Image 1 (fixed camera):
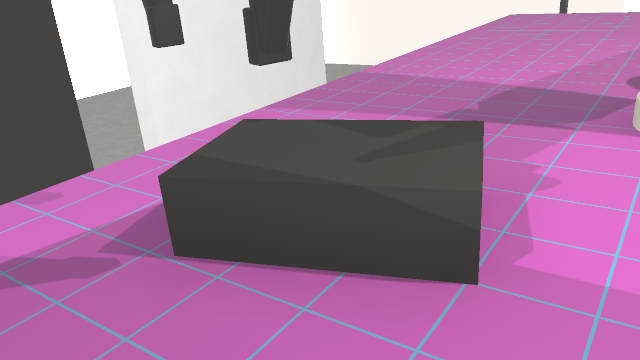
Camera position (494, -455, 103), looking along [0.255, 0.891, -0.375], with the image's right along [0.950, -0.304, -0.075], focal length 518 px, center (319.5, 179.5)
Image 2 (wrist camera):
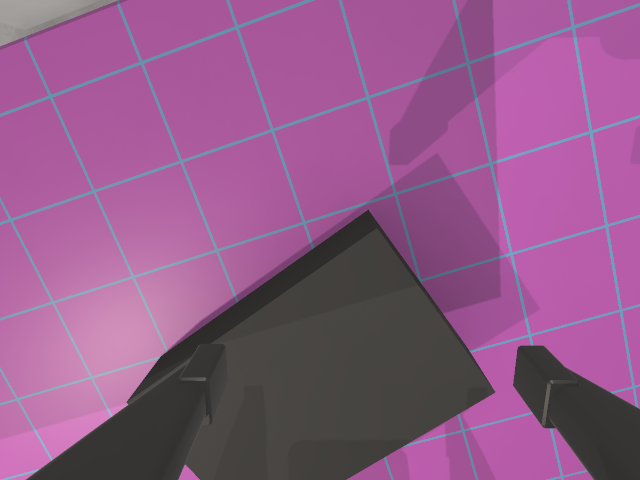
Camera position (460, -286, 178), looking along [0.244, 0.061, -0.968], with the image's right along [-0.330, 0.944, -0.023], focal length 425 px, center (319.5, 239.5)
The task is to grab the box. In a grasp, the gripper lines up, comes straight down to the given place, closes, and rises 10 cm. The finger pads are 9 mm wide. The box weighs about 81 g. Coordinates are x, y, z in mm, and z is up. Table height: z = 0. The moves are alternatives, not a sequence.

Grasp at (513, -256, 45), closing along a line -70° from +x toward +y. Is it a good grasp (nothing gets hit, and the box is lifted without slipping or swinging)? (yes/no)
no

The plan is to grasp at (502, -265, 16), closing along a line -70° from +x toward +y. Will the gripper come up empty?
Yes
